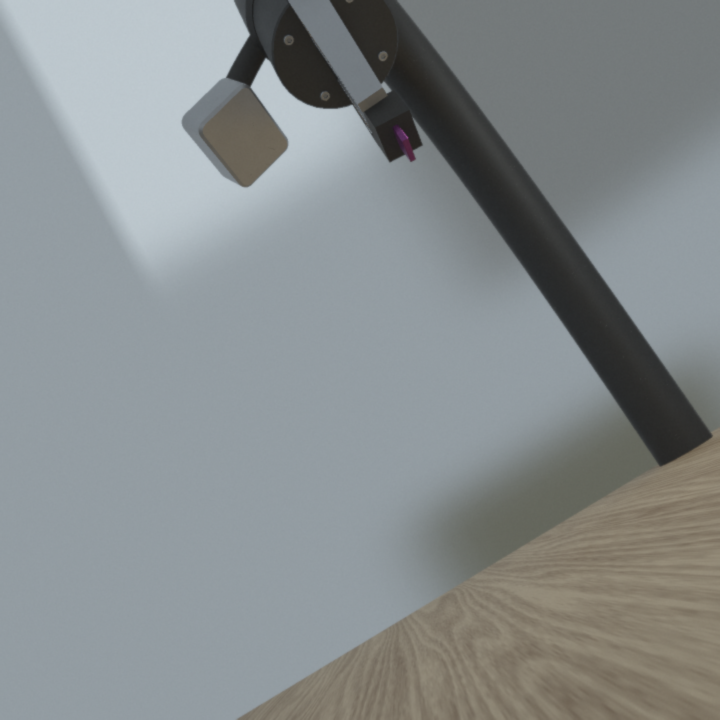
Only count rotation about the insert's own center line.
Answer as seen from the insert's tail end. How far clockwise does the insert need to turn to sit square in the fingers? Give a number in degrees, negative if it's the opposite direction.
8
